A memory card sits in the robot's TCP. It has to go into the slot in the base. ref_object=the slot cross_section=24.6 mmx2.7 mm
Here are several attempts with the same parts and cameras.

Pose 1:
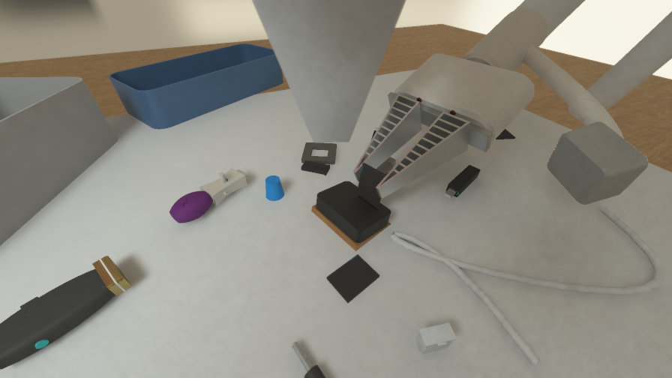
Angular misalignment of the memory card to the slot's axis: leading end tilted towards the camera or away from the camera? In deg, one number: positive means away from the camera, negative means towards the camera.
0

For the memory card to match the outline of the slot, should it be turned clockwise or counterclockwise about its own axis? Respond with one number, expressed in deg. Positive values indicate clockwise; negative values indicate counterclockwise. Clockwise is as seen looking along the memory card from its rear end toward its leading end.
+4

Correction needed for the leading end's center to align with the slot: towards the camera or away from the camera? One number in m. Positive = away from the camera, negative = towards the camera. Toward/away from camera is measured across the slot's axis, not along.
-0.0030
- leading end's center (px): (367, 198)

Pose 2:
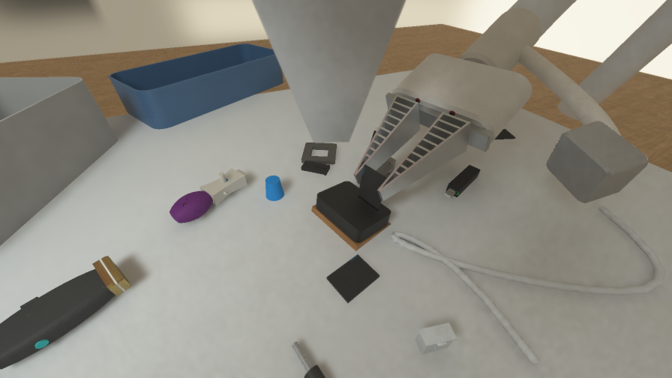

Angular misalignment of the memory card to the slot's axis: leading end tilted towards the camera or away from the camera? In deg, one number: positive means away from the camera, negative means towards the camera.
0

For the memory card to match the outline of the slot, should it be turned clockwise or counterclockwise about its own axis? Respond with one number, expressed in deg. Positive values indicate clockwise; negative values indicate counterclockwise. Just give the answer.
0

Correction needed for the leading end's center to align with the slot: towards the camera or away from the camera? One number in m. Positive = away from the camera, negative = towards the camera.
+0.0001
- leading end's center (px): (368, 201)

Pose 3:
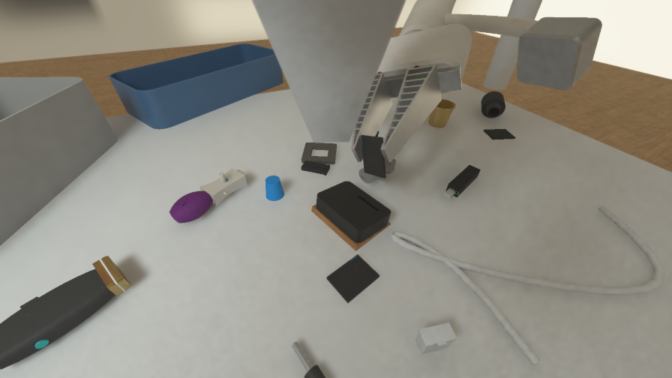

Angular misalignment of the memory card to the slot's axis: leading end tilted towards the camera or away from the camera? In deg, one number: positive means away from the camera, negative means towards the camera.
-12

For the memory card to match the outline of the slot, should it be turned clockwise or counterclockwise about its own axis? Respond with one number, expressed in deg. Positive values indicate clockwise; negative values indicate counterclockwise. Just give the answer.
-8

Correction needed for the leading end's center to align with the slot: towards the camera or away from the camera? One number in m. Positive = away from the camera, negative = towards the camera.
+0.0029
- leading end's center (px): (374, 175)

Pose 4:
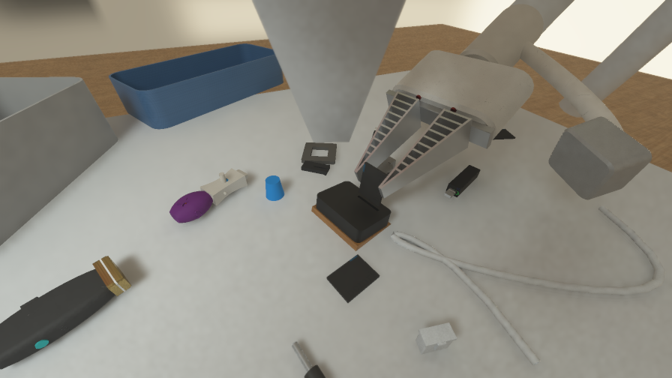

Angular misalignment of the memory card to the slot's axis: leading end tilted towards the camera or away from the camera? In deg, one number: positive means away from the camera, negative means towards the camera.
0

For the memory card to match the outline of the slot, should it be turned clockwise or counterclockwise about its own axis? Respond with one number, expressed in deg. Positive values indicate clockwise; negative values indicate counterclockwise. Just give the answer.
0

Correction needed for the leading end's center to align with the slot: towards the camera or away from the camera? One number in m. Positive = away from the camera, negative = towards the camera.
0.0000
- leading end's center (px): (369, 198)

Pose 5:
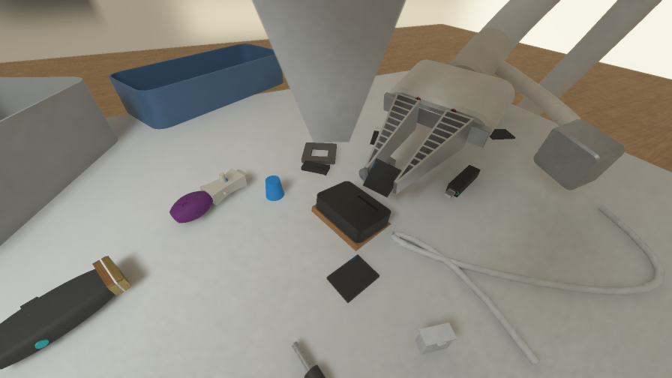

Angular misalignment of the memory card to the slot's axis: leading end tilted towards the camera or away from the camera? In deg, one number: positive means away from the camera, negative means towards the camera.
+8

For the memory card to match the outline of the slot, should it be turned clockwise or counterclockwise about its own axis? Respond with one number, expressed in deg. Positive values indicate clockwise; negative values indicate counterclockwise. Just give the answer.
+27

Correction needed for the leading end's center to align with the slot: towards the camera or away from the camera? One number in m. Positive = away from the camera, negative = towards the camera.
-0.0052
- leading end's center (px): (375, 190)

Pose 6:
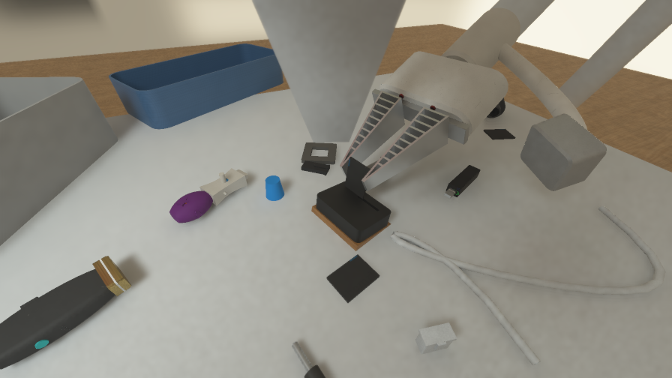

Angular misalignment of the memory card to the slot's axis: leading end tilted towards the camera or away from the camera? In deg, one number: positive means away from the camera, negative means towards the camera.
+1

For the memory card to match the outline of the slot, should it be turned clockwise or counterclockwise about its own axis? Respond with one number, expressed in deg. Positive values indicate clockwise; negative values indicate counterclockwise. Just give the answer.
0

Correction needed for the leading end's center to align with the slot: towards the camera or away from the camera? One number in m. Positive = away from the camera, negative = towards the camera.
-0.0117
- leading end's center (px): (354, 191)

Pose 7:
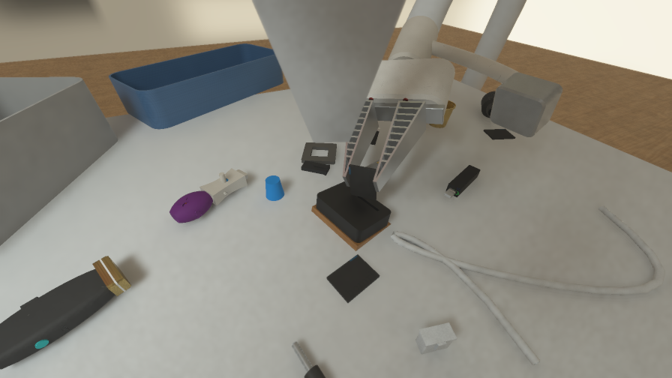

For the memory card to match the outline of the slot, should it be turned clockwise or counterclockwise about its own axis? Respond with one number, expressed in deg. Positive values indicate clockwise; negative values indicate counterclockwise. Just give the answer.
+21

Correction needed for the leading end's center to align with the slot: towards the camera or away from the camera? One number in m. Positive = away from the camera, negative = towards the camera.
-0.0043
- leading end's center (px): (363, 197)

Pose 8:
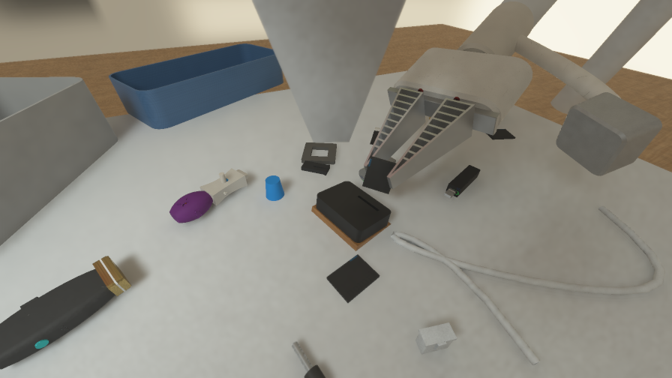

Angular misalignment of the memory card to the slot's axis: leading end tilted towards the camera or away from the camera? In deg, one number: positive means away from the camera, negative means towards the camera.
+5

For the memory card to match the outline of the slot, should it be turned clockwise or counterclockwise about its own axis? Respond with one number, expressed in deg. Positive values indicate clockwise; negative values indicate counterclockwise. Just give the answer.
+33

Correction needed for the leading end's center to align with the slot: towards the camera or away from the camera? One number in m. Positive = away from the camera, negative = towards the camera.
-0.0051
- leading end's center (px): (375, 189)
